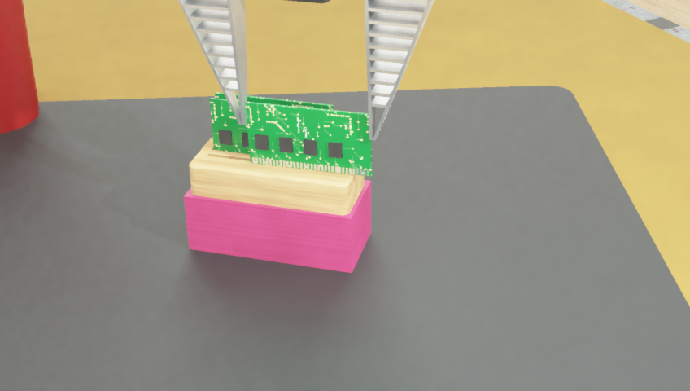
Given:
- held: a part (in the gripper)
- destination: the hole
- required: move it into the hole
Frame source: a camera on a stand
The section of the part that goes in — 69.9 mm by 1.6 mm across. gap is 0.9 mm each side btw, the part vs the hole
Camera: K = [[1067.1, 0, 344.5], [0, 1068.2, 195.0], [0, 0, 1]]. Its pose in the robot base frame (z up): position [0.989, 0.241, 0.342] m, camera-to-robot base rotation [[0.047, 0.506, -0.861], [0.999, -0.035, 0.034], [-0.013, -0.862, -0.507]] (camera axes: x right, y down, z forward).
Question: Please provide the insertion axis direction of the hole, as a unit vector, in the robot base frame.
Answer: [0.00, 0.00, -1.00]
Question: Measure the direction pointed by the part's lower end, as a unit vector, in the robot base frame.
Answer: [0.00, 0.02, -1.00]
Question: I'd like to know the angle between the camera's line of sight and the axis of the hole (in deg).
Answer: 62 deg
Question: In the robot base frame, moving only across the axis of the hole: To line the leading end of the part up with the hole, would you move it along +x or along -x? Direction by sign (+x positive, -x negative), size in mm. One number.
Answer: -12.1
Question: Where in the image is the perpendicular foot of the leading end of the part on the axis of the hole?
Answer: [267, 160]
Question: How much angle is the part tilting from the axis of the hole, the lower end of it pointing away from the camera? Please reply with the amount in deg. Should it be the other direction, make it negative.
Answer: 0
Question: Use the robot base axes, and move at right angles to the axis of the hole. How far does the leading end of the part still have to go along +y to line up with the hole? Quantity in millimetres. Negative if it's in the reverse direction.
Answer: -24.1
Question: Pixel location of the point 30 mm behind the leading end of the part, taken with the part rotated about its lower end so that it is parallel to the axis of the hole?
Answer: [308, 120]
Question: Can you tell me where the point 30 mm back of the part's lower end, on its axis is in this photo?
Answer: [307, 120]
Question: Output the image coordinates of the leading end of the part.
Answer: [310, 169]
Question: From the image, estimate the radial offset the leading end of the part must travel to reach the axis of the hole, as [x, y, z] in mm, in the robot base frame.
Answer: [-12.1, -24.1, 0.0]
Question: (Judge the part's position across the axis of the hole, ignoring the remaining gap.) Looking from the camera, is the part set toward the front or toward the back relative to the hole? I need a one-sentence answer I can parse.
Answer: It is set toward the front.
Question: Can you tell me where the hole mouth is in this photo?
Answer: [267, 161]
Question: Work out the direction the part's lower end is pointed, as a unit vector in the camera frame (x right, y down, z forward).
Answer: [0.03, 0.86, 0.51]
